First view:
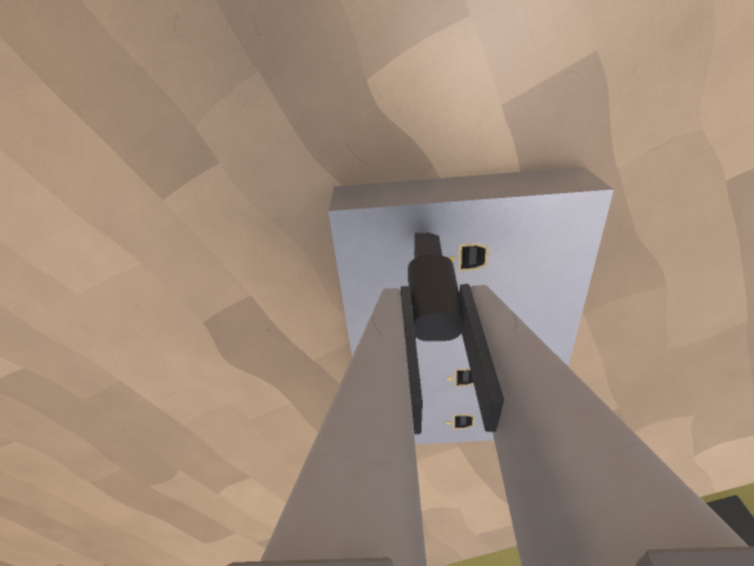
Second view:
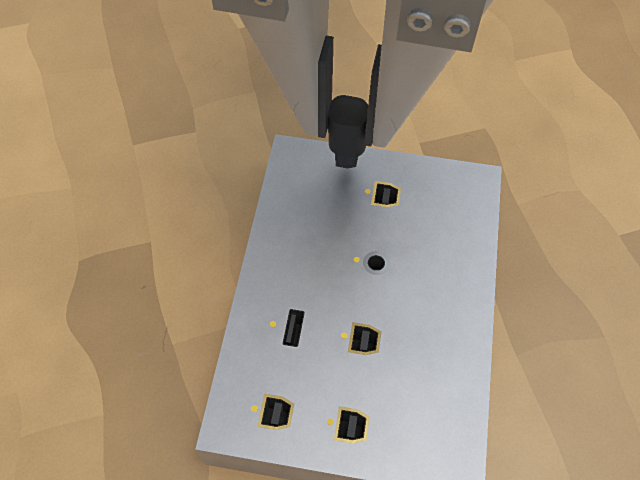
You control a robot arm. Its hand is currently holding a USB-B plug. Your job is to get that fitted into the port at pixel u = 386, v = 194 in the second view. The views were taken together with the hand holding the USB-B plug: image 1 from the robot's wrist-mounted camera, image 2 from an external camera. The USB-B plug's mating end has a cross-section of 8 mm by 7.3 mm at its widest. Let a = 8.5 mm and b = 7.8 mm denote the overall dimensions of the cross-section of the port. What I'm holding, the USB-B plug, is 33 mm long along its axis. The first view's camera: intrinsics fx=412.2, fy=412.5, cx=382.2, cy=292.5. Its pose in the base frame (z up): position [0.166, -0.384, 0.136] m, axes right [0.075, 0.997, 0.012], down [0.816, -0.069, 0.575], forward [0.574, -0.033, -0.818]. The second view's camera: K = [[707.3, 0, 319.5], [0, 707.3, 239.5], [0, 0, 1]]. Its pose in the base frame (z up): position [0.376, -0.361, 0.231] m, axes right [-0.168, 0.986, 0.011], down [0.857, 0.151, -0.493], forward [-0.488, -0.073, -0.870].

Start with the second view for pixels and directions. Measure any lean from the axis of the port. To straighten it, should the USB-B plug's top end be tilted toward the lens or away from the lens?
Away from the lens, 10 degrees.
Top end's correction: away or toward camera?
away
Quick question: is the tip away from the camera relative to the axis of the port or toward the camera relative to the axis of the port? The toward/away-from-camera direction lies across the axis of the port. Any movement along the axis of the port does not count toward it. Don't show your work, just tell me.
away
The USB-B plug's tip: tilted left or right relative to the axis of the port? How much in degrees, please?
right, 1°
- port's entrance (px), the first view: (473, 257)
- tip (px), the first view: (426, 242)
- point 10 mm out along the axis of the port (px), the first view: (479, 273)
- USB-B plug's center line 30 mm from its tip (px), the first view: (437, 317)
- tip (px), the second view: (347, 158)
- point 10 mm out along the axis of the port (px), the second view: (389, 178)
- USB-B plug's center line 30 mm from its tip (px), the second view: (348, 116)
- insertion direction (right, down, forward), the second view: [-0.01, 0.49, 0.87]
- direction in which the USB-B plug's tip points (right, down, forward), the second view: [0.03, 0.34, 0.94]
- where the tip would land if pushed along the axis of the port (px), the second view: (346, 167)
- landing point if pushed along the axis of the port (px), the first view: (424, 234)
